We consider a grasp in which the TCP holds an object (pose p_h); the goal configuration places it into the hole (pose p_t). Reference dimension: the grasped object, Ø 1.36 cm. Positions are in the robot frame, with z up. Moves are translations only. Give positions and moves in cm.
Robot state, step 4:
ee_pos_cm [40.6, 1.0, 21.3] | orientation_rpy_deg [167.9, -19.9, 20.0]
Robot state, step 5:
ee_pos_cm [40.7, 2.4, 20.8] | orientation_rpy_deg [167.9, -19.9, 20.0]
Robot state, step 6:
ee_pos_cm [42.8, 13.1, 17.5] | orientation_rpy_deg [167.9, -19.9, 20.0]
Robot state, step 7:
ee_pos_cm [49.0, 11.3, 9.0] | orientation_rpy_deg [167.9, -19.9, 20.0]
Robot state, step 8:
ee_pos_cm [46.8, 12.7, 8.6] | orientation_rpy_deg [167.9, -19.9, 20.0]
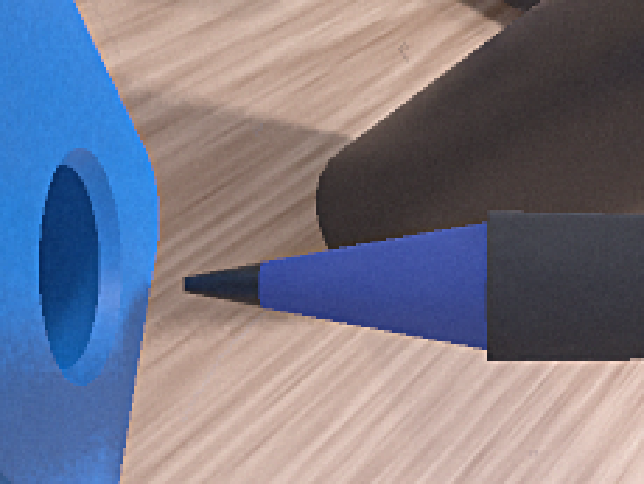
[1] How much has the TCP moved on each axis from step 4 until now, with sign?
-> [6.2, 11.7, -12.7]
